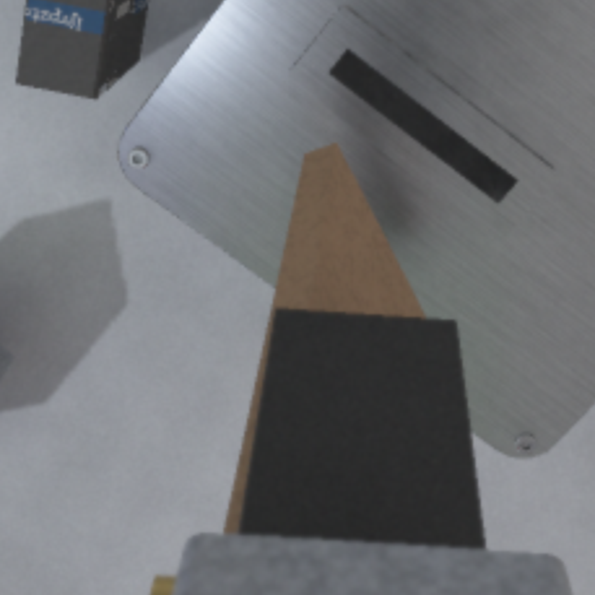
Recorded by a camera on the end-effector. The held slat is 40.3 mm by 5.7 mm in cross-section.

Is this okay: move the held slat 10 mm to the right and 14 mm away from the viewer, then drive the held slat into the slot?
Not yet. That move goes the wrong way. Swing the held slat's rear end 14 deg toward the viewer, pivoting on its tip. Roll it 29 deg anticlockwise, as seen from its rear end. Shift the held slat 10 mm to the right and 14 mm toward the viewer. Then guide it straight in.
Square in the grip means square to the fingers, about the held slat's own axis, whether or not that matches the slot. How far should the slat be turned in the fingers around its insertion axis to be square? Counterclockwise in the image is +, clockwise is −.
-28°
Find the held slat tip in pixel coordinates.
(370, 243)
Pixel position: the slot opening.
(424, 127)
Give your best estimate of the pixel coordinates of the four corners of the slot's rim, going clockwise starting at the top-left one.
(347, 47), (518, 180), (498, 204), (327, 72)
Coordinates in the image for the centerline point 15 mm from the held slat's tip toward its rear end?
(365, 301)
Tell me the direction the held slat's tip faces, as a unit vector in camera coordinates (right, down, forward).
[0.05, -0.45, 0.89]
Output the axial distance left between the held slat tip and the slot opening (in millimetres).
22 mm
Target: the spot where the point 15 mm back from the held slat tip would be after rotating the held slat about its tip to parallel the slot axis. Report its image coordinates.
(368, 280)
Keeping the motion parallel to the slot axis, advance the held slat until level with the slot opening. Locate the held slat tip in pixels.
(373, 198)
